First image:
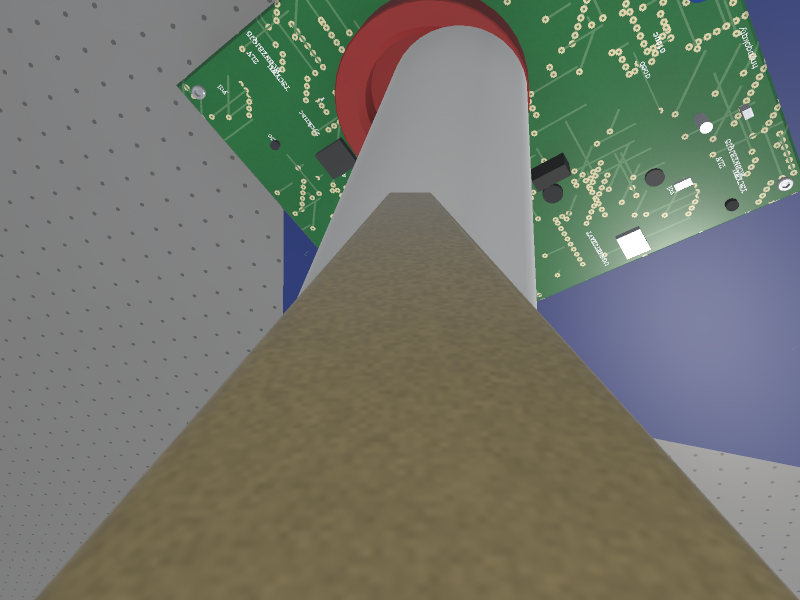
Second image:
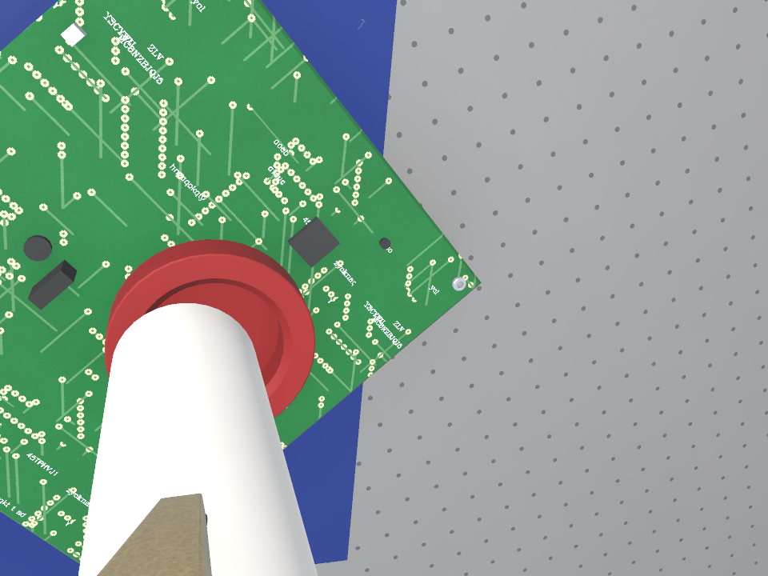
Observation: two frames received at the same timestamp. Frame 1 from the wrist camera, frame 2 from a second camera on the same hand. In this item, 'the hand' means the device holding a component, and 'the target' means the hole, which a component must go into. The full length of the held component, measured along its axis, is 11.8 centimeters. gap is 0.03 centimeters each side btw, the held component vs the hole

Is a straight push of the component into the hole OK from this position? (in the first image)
No. Swing the component's back end 2.3 degrees nearer to the camera, pivoting on its tip. Shift the component 7 mm to the left and 5 mm further from the camera. Then guide it straight in.
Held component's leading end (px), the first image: x=458, y=97
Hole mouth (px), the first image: x=430, y=106
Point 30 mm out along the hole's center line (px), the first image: x=416, y=151
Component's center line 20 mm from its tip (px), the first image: x=452, y=129
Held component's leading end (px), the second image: x=185, y=369
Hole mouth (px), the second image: x=214, y=352
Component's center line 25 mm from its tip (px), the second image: x=188, y=415
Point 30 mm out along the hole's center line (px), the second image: x=223, y=410
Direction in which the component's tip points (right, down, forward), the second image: [-0.27, -0.32, 0.91]
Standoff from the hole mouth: 1 mm
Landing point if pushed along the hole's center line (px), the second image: x=185, y=367
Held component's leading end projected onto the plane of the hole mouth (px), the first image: x=458, y=95
